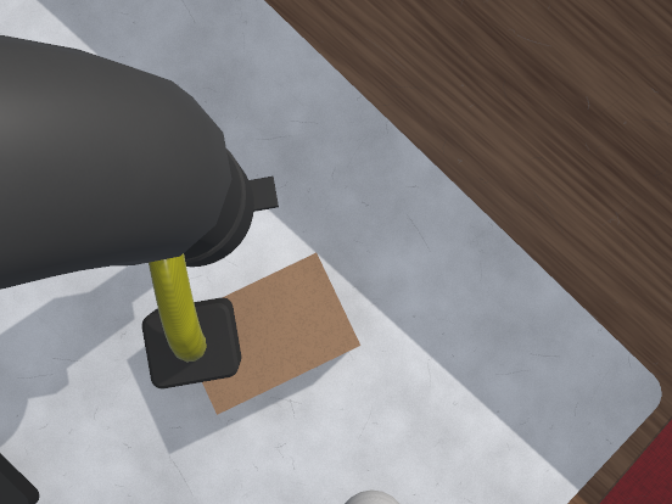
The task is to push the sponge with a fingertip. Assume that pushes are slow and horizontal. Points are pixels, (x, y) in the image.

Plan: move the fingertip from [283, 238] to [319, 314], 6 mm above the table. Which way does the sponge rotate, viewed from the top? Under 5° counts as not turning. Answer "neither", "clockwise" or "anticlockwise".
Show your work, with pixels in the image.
In the image, it goes mostly down.
The center of mass is at [268, 331].
The push's line passes right of the center of mass.
Pushing down, right of the center of mass, turns it clockwise.
Answer: clockwise
